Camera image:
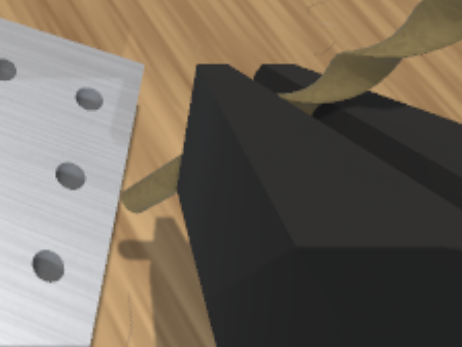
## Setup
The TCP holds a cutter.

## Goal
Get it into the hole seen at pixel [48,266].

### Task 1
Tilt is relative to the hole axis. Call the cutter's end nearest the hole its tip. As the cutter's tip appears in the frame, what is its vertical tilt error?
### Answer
Tip tilted up
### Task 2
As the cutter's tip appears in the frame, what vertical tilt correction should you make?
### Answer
Tip tilted down
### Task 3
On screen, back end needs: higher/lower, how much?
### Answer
Higher, 8°
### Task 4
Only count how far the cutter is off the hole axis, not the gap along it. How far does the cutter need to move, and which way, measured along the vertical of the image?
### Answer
6 mm toward the bottom
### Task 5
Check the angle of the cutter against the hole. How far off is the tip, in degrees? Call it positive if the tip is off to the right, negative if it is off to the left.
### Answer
-3°
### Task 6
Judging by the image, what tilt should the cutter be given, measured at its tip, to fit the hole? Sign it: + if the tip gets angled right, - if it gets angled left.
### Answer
3°
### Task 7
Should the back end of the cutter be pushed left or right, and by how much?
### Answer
Left, 3°
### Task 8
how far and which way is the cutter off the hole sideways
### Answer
11 mm right
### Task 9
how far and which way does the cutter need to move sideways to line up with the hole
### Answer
11 mm left
